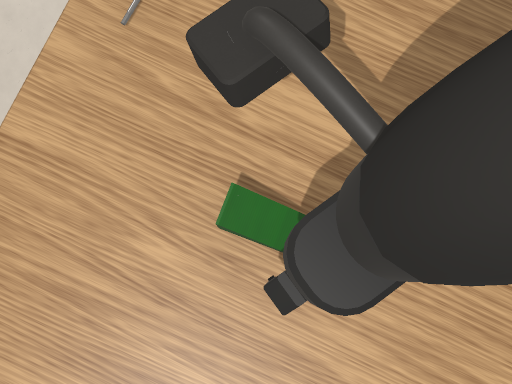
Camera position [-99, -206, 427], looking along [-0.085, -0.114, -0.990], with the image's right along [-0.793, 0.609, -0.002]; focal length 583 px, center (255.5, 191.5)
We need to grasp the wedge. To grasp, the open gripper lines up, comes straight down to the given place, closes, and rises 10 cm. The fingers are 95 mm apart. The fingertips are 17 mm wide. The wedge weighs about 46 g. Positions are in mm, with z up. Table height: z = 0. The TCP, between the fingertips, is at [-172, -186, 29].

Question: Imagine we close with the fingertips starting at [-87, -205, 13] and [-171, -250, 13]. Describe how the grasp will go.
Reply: It's held firmly, and lifts cleanly.
